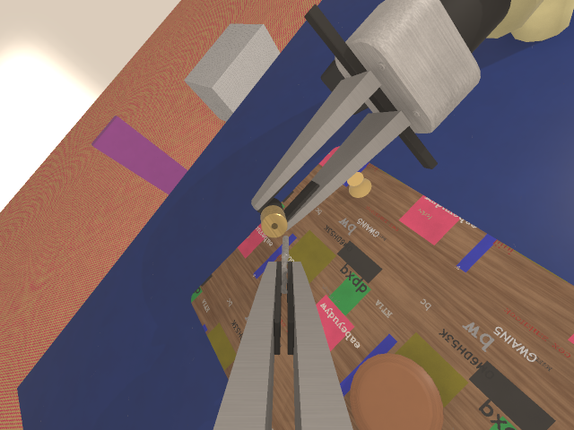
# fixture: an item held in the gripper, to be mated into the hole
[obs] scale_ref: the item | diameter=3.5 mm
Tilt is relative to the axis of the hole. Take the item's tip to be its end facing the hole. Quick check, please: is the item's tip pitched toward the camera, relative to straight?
No
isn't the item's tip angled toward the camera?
no
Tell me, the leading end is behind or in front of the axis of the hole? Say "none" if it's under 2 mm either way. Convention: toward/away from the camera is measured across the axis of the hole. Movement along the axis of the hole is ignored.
behind
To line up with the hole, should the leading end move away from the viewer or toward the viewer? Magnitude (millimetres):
toward, 7.4 mm
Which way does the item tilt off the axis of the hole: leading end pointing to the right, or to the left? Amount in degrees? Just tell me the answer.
right, 6°
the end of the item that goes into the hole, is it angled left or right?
right
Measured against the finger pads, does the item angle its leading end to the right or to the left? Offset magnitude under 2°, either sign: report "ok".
ok
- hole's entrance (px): (274, 226)
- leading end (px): (285, 238)
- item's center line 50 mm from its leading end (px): (284, 284)
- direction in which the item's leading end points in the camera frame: [0.01, -0.31, 0.95]
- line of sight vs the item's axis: 22°
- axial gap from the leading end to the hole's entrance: 3.0 mm
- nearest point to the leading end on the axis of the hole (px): (275, 228)
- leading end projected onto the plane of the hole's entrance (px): (285, 235)
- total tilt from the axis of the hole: 7°
